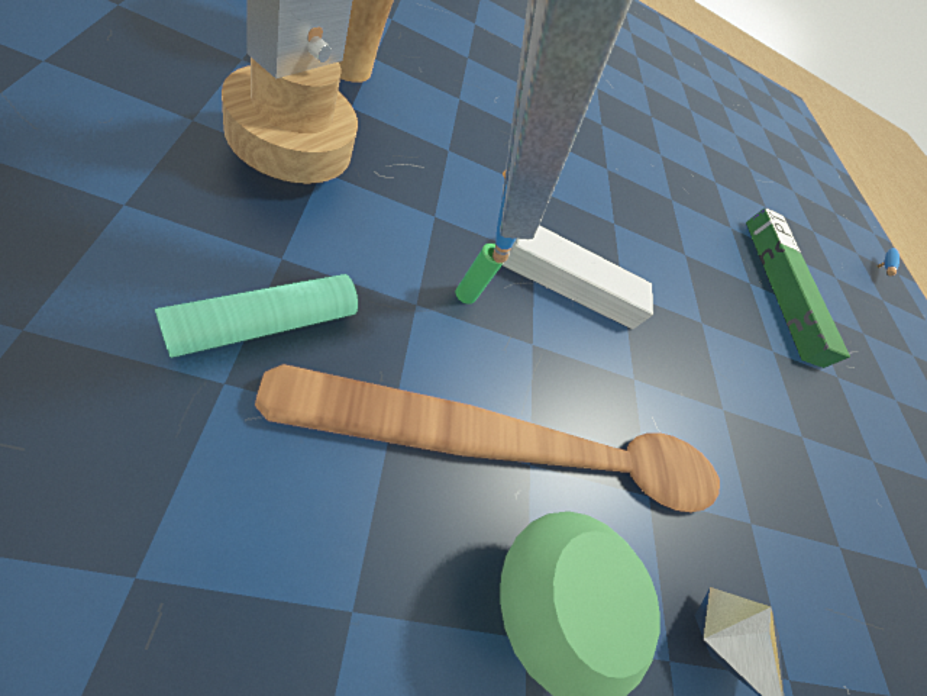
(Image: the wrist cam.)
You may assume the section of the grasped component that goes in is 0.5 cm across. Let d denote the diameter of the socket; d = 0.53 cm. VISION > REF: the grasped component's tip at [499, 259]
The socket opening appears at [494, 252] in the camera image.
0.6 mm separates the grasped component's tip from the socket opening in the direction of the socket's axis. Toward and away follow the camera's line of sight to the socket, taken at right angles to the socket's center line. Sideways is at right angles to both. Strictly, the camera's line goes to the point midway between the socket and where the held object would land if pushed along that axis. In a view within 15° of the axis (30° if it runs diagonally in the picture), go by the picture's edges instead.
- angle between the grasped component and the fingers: 4°
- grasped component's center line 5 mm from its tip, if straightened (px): [506, 249]
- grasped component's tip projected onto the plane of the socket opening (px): [498, 260]
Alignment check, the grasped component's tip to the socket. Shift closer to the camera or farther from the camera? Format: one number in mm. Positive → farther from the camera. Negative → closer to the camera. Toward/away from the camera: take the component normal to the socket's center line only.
+2.0
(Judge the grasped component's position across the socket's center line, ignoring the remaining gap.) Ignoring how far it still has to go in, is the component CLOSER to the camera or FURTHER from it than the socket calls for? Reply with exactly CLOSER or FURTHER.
CLOSER
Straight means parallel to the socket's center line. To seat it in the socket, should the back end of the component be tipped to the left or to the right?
right
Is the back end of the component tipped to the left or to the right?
left
